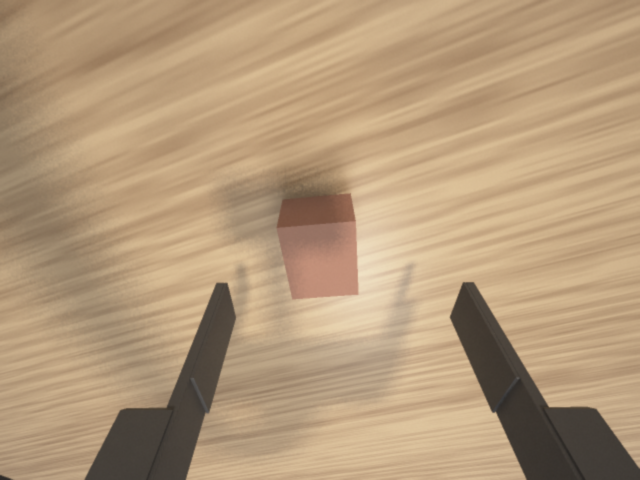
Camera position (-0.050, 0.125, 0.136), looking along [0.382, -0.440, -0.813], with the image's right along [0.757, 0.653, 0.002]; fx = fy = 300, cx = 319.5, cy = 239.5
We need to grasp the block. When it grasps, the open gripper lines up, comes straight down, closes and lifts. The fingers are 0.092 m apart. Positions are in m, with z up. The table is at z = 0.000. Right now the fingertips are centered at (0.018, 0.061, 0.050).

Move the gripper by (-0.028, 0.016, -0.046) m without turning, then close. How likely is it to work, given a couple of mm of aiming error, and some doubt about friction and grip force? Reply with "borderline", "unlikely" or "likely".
borderline

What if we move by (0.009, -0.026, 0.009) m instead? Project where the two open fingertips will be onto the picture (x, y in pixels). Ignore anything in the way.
(213, 358) and (424, 357)

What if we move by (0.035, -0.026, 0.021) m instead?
(259, 405) and (469, 404)
